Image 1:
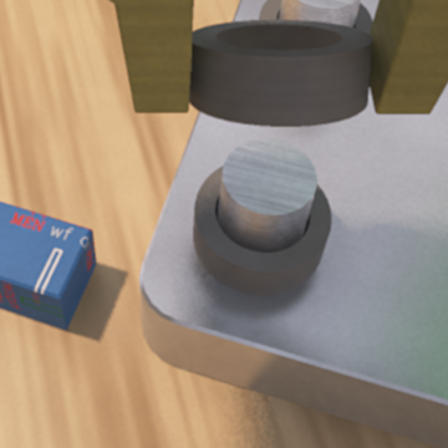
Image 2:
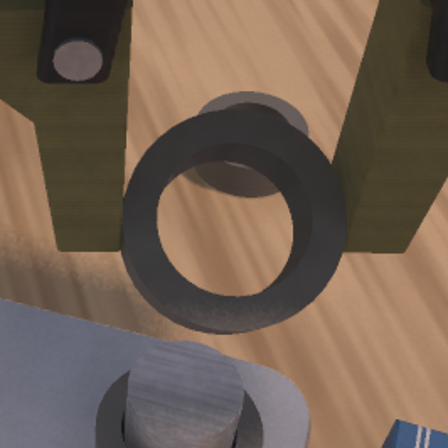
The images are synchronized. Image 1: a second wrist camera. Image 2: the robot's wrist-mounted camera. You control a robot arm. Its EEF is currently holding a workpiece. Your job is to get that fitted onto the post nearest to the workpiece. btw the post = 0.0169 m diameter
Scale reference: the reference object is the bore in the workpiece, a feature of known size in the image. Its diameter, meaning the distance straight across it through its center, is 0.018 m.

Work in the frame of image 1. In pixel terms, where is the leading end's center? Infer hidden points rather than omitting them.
(276, 100)
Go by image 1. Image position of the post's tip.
(269, 175)
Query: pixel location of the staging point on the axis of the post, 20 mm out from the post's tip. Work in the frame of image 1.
(283, 102)
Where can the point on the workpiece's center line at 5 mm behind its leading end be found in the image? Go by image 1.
(277, 67)
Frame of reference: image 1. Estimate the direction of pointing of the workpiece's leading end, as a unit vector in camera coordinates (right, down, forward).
[0.03, 0.94, 0.34]
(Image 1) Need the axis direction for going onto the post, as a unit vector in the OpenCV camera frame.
[0.03, 0.61, 0.79]
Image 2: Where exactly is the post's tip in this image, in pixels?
(185, 388)
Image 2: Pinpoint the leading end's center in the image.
(221, 231)
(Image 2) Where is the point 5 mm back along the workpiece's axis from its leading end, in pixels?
(228, 225)
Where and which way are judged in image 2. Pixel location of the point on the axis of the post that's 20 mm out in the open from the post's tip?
(198, 305)
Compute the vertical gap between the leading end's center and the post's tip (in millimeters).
27.5 mm
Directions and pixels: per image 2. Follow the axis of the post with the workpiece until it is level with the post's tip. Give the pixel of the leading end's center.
(200, 353)
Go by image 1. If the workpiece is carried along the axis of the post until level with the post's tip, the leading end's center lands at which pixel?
(257, 203)
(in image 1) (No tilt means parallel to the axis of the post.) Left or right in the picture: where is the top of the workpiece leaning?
Left
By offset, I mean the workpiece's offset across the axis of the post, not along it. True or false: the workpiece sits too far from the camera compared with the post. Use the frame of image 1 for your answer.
False
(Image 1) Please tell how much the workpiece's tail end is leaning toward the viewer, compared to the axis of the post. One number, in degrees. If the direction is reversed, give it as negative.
-32
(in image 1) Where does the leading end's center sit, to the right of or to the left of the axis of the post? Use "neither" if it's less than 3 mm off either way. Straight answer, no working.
neither
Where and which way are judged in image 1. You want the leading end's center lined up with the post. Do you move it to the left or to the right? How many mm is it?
Right, 1.2 mm
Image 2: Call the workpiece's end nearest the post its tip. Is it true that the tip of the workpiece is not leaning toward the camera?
Yes
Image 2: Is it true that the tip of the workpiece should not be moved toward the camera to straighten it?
No
